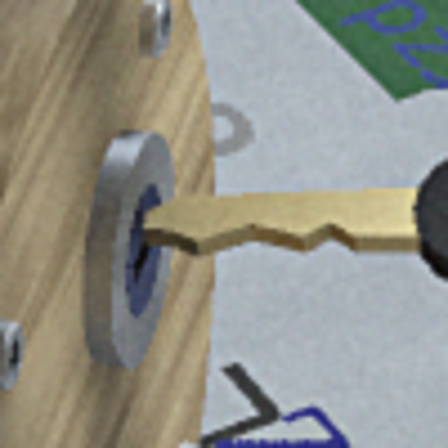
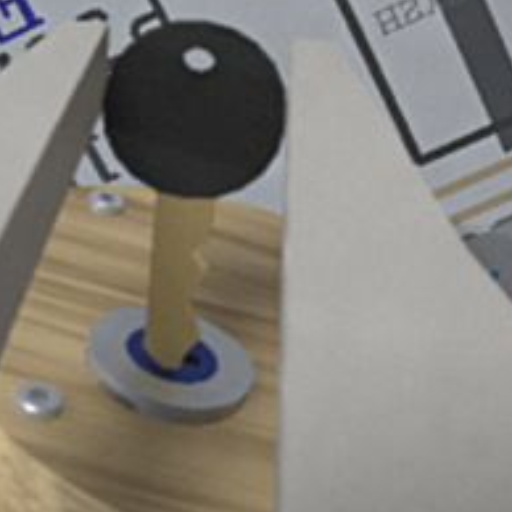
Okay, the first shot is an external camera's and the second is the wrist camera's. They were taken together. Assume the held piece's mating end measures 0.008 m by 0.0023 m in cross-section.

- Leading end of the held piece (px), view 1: (146, 229)
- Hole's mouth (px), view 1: (144, 251)
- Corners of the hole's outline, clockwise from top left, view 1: (154, 215), (155, 236), (134, 286), (132, 265)
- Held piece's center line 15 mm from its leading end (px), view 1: (290, 224)
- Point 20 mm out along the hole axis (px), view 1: (331, 273)
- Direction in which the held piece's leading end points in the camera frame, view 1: [-0.99, 0.02, 0.17]
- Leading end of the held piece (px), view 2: (171, 363)
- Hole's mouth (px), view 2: (172, 354)
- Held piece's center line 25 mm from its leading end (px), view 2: (185, 211)
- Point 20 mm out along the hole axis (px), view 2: (209, 238)
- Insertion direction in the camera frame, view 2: [-0.28, 0.91, 0.30]
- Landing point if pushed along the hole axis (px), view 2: (170, 365)
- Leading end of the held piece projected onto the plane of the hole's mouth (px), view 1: (142, 228)
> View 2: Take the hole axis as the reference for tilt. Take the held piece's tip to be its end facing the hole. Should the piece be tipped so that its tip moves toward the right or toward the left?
Its tip should move toward the left.
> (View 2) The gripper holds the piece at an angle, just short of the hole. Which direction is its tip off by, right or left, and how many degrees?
Right, 10.2 degrees
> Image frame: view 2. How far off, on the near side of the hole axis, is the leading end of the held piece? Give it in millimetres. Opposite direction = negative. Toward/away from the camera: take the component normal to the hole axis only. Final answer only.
3.0
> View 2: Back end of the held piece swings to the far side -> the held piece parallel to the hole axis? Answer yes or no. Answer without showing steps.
Yes
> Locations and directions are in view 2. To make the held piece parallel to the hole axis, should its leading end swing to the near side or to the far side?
Near side
